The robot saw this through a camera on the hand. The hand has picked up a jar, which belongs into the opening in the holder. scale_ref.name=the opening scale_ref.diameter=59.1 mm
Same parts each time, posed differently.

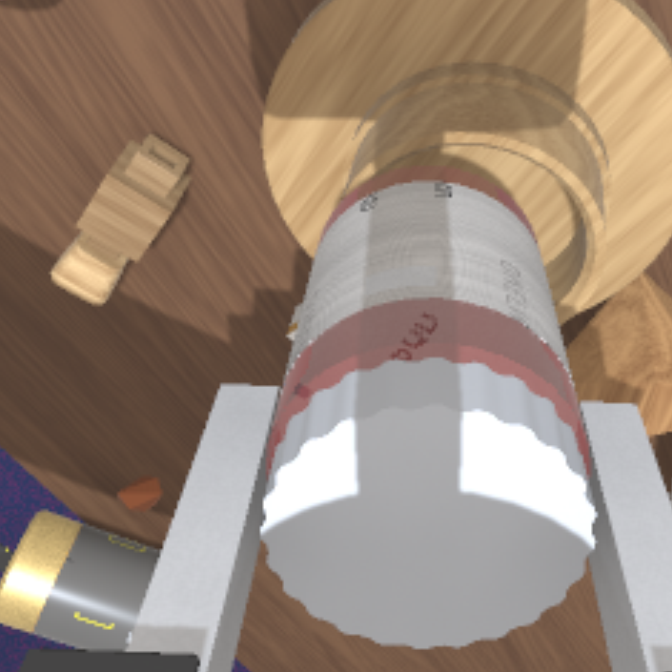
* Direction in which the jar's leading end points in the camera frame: [0.00, -0.52, 0.86]
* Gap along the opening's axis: 8 mm

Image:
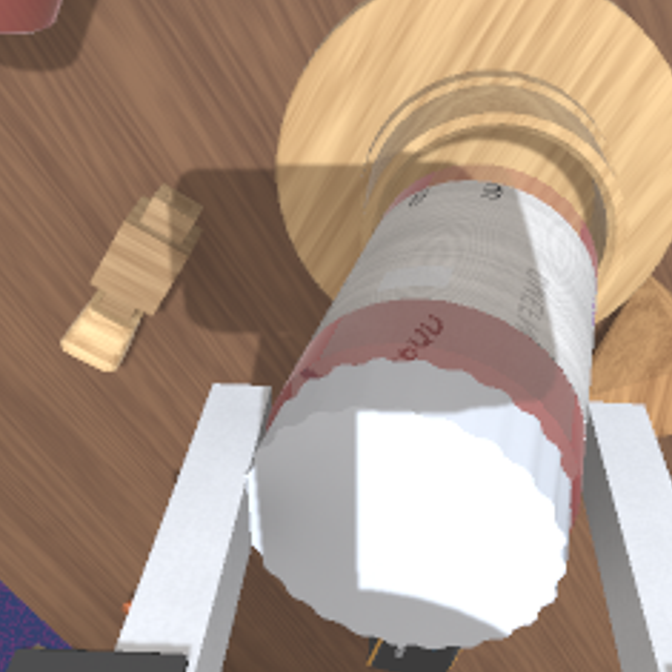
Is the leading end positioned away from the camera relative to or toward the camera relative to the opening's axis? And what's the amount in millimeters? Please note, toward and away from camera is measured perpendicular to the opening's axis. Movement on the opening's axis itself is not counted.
Toward, 1 mm
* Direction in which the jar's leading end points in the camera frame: [0.20, -0.52, 0.83]
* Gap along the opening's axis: 14 mm

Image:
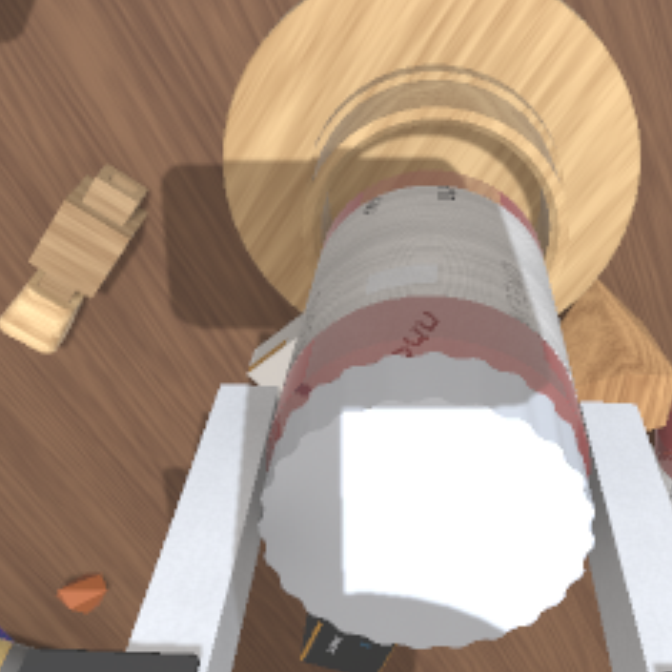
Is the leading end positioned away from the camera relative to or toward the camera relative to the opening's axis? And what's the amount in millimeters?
Away, 4 mm
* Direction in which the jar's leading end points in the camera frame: [0.01, -0.50, 0.87]
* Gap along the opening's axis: 12 mm

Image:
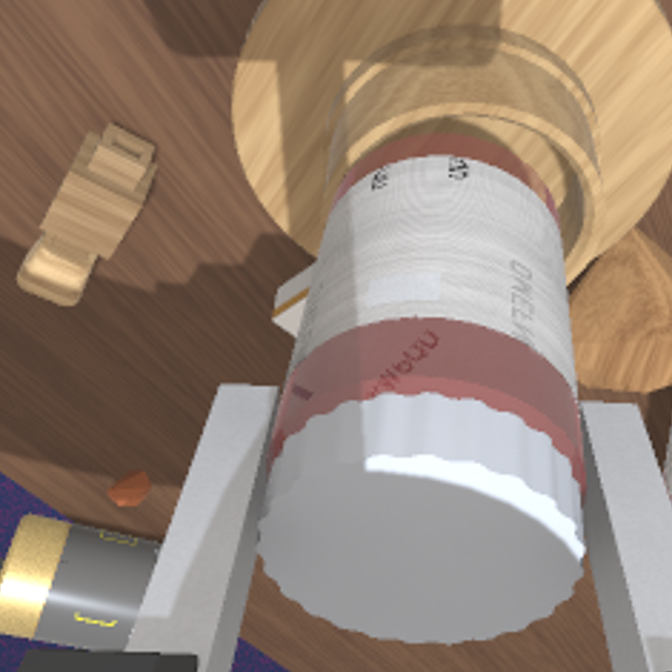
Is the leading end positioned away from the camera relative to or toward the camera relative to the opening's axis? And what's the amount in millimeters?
Toward, 1 mm
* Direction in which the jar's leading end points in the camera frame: [0.06, -0.65, 0.75]
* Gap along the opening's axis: 4 mm

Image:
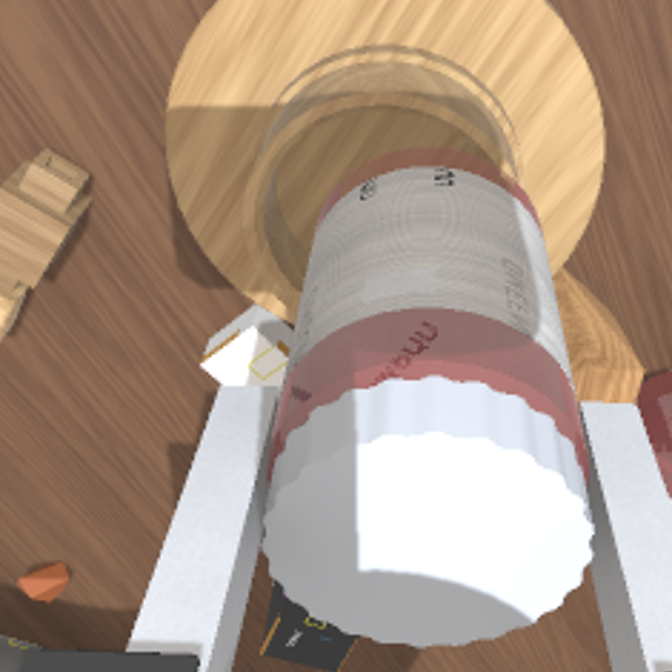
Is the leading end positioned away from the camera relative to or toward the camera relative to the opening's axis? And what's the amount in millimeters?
Away, 2 mm
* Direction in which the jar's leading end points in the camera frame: [0.00, -0.59, 0.80]
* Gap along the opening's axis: 3 mm

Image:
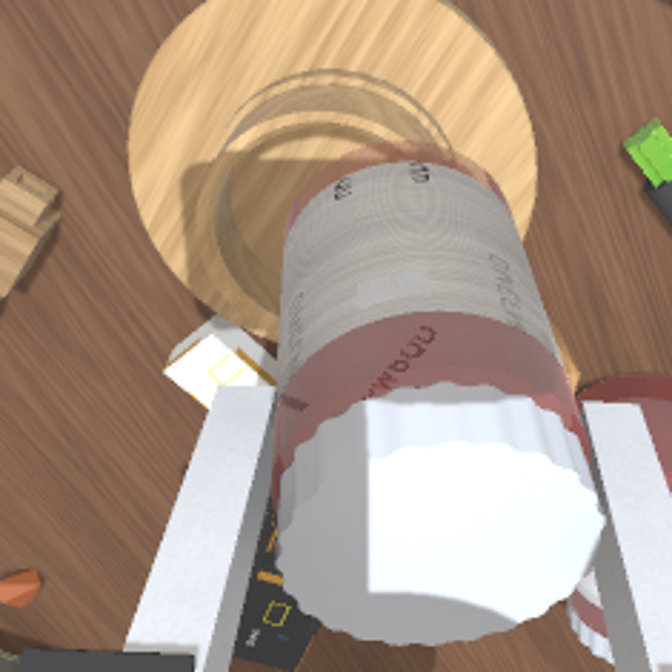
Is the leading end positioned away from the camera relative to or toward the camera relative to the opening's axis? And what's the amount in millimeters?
Toward, 11 mm
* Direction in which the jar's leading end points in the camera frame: [-0.10, -0.62, 0.78]
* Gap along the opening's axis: 18 mm

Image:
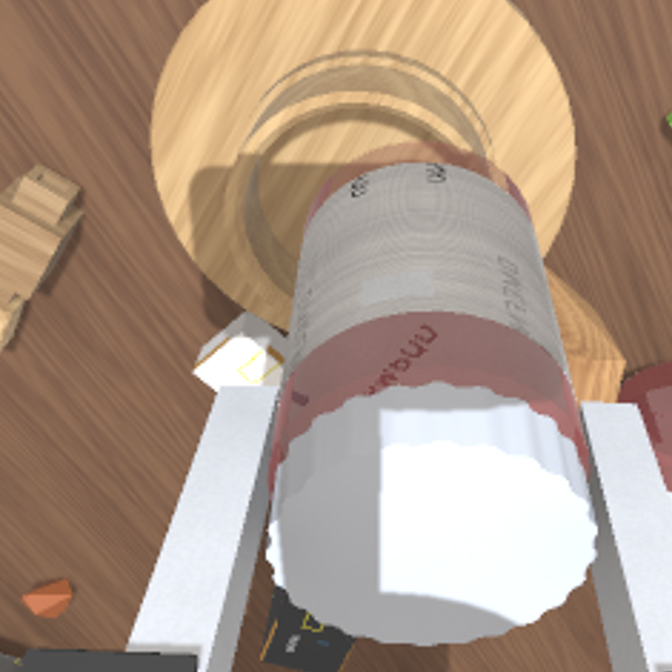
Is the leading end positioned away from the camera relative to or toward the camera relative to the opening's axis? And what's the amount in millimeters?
Toward, 2 mm
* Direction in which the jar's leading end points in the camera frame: [-0.03, -0.62, 0.79]
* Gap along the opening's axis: 10 mm

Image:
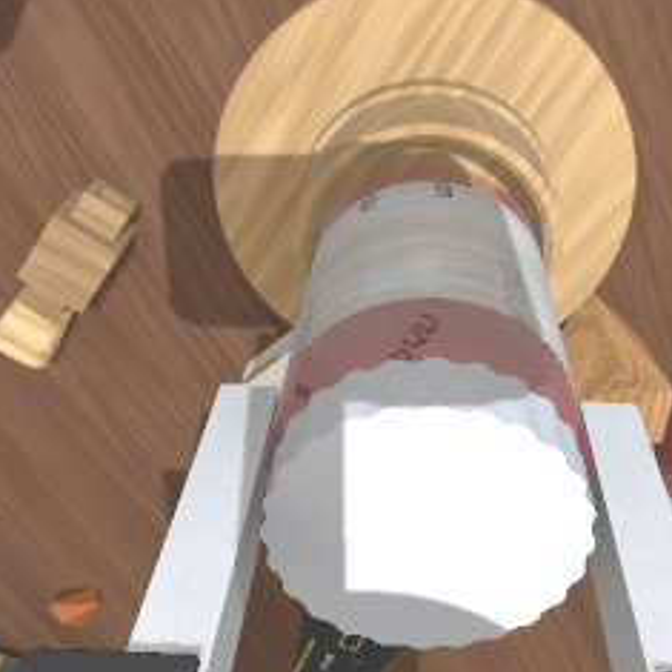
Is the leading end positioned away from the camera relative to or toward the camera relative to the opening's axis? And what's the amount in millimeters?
0 mm
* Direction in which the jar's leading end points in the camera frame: [0.00, -0.52, 0.86]
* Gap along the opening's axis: 7 mm
